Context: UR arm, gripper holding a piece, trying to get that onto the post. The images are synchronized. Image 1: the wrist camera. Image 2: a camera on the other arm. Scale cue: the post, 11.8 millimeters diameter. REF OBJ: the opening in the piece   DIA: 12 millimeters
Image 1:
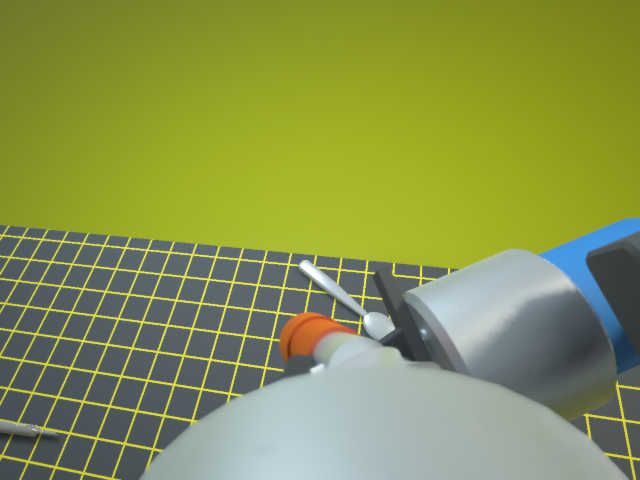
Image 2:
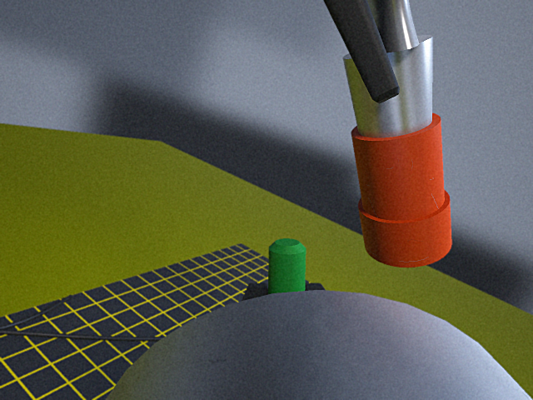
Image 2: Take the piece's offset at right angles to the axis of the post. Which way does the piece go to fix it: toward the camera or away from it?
Away from the camera, 5.3 mm.
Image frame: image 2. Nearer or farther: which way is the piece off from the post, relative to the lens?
Nearer
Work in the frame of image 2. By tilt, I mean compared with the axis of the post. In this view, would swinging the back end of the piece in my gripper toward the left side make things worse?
Yes
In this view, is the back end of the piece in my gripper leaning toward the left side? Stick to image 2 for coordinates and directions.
Yes
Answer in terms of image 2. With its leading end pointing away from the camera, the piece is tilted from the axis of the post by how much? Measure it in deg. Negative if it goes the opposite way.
18
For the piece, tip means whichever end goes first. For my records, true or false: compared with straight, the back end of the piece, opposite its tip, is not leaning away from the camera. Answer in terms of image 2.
True
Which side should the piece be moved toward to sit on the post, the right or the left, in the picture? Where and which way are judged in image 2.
left
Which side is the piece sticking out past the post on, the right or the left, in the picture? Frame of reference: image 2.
right
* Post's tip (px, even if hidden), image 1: (308, 438)
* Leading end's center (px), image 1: (308, 342)
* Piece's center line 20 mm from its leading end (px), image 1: (324, 351)
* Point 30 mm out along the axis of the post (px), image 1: (302, 462)
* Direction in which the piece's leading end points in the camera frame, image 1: [-0.28, 0.07, 0.96]
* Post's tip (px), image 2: (287, 242)
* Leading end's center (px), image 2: (406, 242)
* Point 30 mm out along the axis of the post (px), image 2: (288, 145)
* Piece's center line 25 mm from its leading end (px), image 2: (397, 159)
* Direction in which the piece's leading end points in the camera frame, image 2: [0.26, 0.87, 0.42]
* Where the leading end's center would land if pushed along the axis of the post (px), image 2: (405, 256)
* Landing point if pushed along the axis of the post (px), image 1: (308, 342)
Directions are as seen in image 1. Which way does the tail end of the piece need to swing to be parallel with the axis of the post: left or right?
Left
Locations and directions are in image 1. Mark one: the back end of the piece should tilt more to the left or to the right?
left
